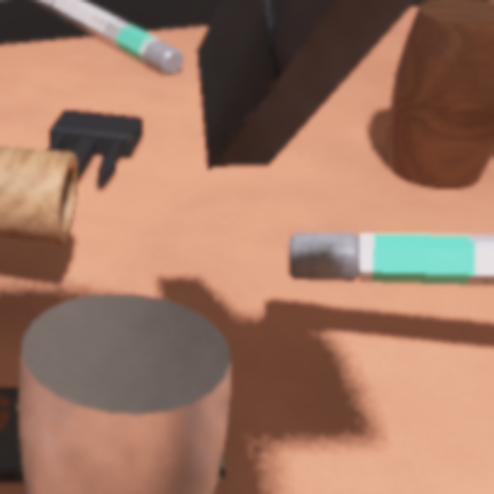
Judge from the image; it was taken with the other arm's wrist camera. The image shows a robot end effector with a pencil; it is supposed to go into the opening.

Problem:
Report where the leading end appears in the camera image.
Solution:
x=289, y=255

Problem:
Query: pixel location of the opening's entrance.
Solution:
x=68, y=198

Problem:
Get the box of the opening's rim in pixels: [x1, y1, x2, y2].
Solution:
[61, 167, 75, 230]

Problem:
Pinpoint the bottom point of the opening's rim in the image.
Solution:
x=65, y=230

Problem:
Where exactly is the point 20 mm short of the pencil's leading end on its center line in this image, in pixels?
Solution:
x=399, y=258

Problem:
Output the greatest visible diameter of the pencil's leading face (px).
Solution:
38

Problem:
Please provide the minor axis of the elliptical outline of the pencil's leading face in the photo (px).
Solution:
2

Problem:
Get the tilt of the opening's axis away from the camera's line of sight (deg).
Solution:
79

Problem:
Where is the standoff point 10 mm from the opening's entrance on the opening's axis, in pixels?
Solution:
x=114, y=204

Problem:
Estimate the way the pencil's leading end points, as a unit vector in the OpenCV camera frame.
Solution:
[-0.94, -0.03, 0.34]

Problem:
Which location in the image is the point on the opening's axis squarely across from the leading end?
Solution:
x=292, y=224

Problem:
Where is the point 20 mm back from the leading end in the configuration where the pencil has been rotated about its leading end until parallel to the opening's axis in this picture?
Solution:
x=397, y=269

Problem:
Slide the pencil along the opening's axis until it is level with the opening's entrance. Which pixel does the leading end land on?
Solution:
x=57, y=228

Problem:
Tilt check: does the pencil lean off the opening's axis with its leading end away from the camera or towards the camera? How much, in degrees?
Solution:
5° away

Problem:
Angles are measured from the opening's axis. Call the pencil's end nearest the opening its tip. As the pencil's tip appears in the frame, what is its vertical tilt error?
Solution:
Tip tilted down

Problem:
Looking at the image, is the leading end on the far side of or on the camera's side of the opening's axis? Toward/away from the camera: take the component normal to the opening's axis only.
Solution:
Camera's side

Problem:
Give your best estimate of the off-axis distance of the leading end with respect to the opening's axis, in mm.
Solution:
10
